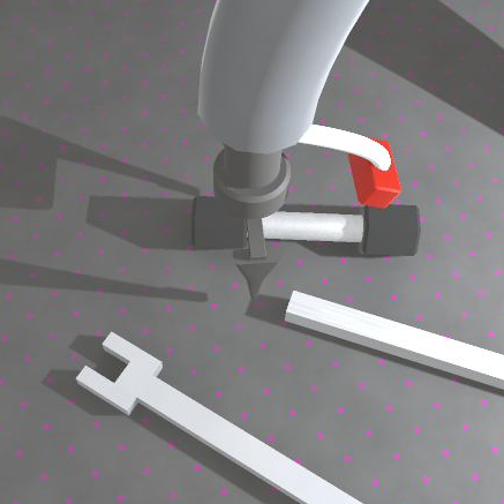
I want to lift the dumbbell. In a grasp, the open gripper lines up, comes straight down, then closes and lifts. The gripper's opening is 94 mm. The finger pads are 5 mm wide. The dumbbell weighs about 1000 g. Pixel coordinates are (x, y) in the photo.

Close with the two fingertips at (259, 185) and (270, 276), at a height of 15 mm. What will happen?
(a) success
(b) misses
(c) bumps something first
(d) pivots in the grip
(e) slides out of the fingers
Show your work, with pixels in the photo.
Way in: clear.
The fingers overlap it by 19 mm from their tips.
Width at the pads: 24 mm
Once gripped, the pads press on it about 5° from head-on.
Weight: about 1000 g
Center of mass: (304, 226), 34 mm horizontally from the middle of where it's gripped
That's more twist than the pads can resist.
Answer: d
